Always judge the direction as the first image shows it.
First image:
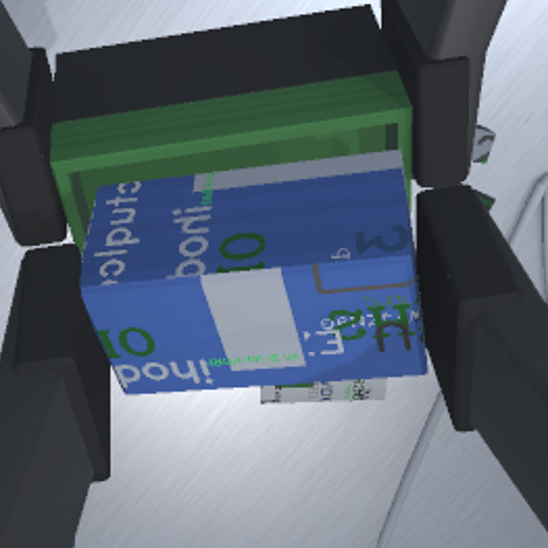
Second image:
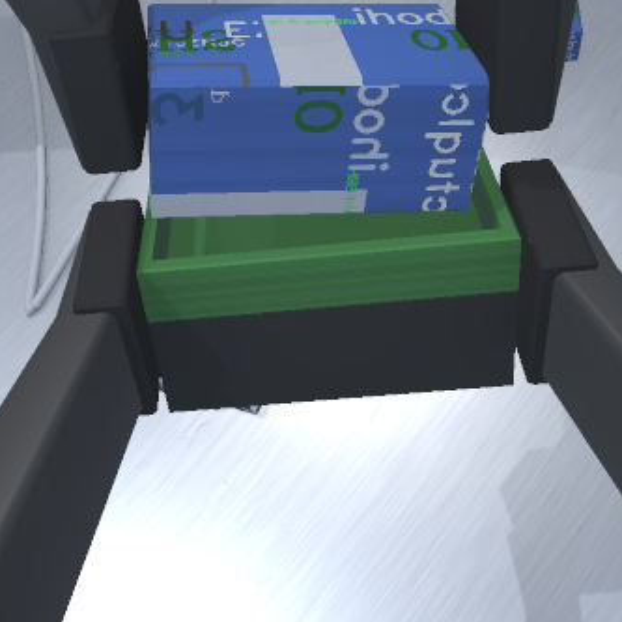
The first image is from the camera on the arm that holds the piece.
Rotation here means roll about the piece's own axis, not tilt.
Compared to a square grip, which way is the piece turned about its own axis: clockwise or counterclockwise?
Counterclockwise
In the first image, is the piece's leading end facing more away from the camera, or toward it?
Away
